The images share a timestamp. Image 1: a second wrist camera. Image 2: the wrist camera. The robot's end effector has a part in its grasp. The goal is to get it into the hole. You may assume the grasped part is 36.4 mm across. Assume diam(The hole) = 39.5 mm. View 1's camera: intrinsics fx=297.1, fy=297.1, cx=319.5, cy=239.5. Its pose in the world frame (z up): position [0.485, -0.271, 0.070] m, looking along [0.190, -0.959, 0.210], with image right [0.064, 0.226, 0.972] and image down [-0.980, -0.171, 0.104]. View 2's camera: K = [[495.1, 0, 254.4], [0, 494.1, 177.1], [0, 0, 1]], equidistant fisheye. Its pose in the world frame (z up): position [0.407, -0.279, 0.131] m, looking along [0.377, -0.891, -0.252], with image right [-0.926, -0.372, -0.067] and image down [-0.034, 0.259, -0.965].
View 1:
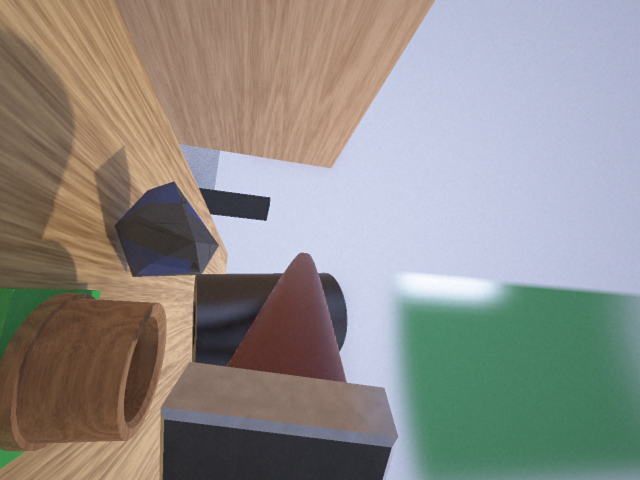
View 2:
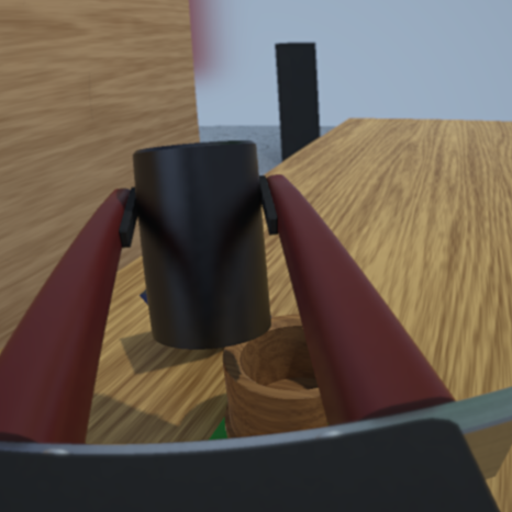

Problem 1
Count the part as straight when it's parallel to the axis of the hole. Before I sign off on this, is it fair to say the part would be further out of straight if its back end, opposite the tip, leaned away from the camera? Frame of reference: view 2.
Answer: Yes
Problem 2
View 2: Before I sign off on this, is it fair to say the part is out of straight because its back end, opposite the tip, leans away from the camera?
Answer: Yes
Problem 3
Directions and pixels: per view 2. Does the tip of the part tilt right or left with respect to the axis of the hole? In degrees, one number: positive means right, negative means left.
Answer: +0.5
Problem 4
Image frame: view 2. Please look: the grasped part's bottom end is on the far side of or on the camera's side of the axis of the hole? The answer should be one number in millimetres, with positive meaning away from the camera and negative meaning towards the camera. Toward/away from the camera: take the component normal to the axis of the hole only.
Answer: -11.4
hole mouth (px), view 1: (147, 365)
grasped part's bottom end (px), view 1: (194, 323)
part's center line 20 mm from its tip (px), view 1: (249, 319)
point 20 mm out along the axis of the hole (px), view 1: (199, 366)
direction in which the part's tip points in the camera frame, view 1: [-0.91, -0.04, -0.42]
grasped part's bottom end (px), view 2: (211, 327)
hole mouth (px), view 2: (296, 350)
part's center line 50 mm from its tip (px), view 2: (195, 162)
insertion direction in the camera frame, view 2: [0.07, 0.97, 0.25]
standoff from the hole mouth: 19.0 mm
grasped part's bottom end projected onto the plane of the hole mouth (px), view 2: (217, 376)
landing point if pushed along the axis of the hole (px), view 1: (137, 321)
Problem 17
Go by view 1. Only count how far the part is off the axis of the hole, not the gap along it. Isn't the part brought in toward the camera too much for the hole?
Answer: Yes
